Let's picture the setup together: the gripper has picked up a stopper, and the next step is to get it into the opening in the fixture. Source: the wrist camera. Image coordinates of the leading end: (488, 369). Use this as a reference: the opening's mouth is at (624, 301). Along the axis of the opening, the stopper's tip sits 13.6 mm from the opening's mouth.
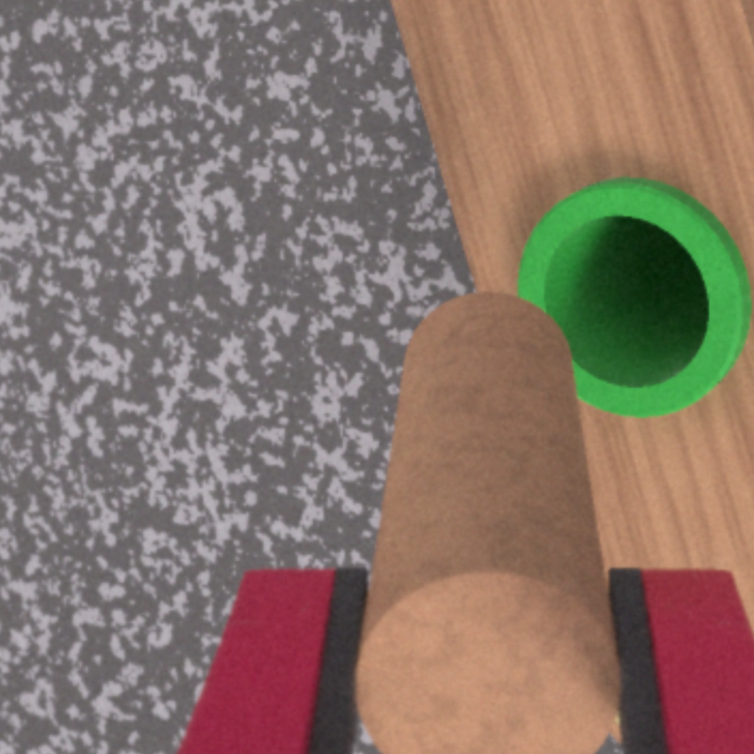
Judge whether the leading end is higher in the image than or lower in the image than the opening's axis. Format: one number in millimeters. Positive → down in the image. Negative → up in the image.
2.8

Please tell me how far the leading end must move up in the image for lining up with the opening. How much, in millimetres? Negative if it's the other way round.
2.8

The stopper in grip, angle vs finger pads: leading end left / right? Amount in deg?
0°

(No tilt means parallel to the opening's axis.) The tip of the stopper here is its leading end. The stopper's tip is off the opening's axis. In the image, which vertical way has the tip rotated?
Up

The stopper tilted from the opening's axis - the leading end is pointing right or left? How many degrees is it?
Left, 25°

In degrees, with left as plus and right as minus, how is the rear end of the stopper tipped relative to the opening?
-25°

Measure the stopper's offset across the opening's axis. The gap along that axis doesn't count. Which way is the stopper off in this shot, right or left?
It's off to the left.
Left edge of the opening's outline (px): (544, 292)
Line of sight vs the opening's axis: 25°
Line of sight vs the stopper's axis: 27°
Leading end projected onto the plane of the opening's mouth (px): (554, 325)
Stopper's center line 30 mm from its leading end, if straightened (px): (283, 503)
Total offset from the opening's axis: 7.0 mm
